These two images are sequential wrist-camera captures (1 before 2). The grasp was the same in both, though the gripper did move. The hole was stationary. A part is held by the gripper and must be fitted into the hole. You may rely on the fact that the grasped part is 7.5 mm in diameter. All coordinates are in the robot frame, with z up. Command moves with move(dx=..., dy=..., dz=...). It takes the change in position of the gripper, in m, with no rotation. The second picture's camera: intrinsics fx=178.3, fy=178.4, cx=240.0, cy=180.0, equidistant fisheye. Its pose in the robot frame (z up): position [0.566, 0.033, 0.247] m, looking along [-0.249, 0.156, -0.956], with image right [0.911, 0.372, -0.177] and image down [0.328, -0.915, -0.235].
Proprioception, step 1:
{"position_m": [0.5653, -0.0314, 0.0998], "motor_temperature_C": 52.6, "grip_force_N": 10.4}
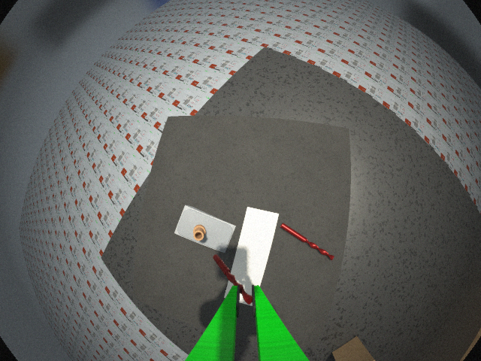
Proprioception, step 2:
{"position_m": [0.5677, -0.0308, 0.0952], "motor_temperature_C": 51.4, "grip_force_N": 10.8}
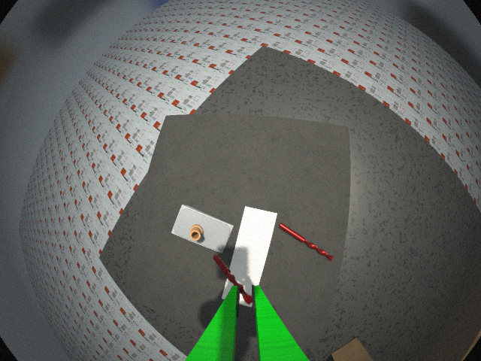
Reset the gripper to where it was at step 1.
move(dx=-0.0024, dy=-0.0006, dz=0.0046)
